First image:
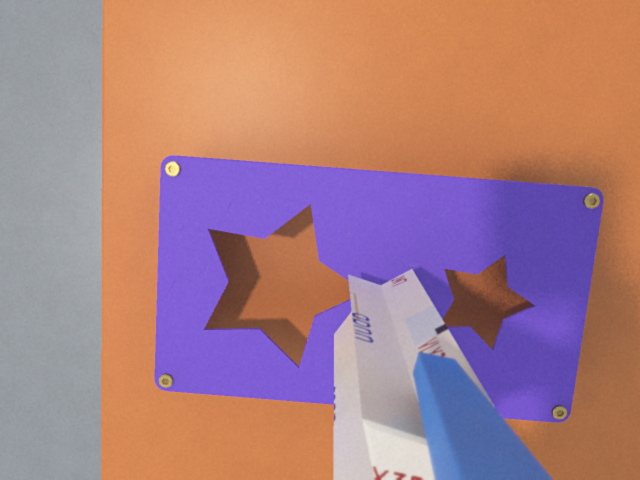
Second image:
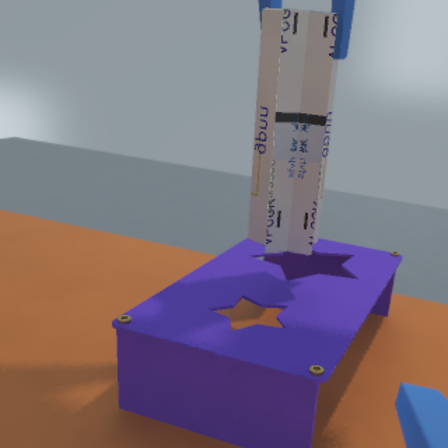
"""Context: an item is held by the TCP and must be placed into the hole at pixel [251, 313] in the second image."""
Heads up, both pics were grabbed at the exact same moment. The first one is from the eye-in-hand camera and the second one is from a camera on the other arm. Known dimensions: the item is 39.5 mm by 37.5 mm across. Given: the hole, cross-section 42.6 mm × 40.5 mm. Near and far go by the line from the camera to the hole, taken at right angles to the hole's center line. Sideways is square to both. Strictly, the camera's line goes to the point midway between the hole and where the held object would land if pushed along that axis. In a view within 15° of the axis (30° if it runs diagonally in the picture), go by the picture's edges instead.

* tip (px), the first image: [383, 313]
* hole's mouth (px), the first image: [483, 302]
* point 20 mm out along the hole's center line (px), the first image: [496, 316]
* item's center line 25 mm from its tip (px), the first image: [389, 335]
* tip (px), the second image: [284, 245]
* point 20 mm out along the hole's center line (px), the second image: [254, 275]
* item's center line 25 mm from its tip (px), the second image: [288, 200]
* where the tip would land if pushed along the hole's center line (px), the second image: [280, 283]
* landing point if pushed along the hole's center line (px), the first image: [378, 297]
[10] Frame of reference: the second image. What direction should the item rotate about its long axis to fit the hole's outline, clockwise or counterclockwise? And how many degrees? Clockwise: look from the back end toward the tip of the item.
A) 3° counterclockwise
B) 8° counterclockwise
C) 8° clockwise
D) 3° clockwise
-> B
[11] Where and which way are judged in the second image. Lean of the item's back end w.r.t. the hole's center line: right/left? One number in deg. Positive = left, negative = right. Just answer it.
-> 0
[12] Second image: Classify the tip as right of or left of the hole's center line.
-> right
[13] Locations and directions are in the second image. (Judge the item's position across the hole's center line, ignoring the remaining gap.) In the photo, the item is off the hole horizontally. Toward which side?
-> The right side
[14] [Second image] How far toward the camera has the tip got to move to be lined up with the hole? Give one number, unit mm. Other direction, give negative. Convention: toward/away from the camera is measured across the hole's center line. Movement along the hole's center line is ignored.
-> 42
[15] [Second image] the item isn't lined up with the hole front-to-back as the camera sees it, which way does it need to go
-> forward, toward the camera
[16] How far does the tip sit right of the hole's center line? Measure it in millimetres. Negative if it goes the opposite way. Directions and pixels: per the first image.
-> -37
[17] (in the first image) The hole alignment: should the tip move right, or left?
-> right
